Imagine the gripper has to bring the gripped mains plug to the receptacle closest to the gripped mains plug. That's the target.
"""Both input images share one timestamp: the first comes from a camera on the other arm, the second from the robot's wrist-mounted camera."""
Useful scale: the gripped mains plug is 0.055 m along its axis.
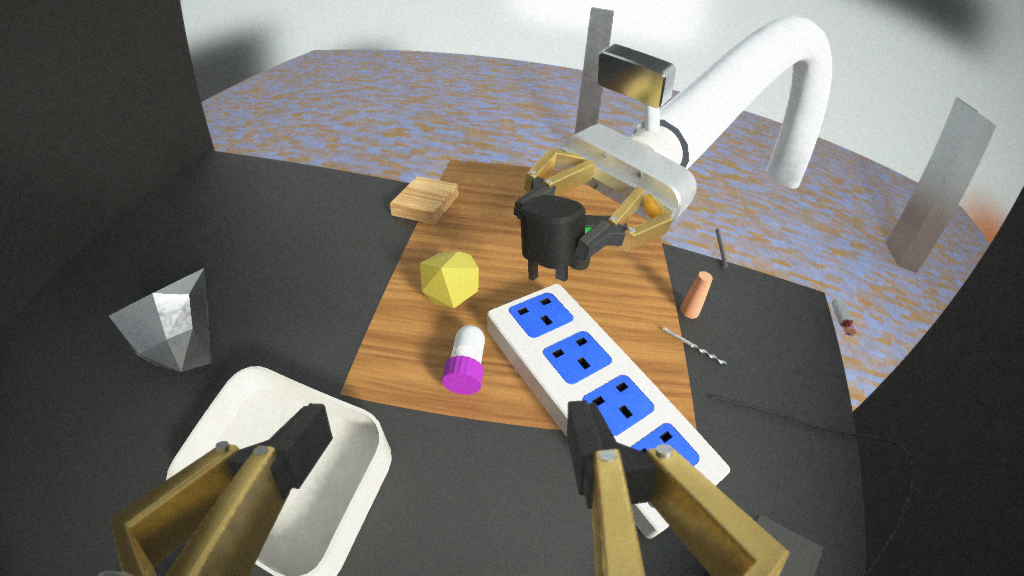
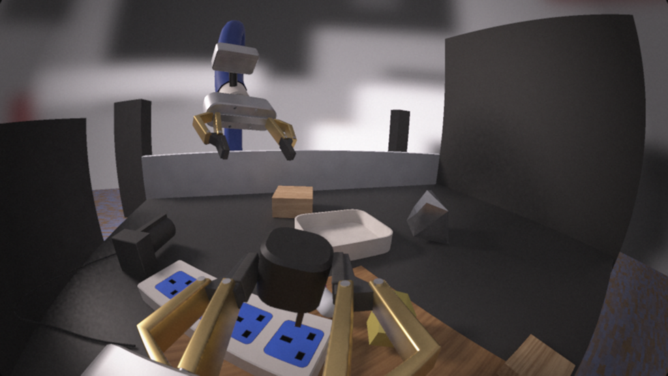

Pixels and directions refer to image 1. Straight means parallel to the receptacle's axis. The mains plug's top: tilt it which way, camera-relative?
Toward the camera.
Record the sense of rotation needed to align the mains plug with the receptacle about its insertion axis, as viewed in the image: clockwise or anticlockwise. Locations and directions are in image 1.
clockwise
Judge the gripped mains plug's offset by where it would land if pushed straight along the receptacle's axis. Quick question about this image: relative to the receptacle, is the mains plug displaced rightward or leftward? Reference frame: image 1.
It's displaced rightward.
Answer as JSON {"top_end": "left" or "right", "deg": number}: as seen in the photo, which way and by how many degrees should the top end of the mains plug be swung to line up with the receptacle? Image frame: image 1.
{"top_end": "right", "deg": 7}
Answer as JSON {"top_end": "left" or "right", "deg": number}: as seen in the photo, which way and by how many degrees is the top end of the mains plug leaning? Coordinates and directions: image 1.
{"top_end": "left", "deg": 7}
